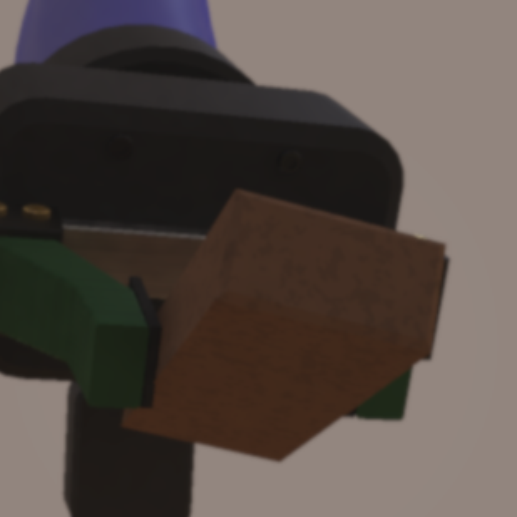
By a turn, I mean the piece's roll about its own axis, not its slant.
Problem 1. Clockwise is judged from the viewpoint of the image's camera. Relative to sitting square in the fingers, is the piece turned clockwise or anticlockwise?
Clockwise
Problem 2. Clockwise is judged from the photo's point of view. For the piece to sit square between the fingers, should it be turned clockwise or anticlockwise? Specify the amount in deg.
Anticlockwise, 10.5 degrees
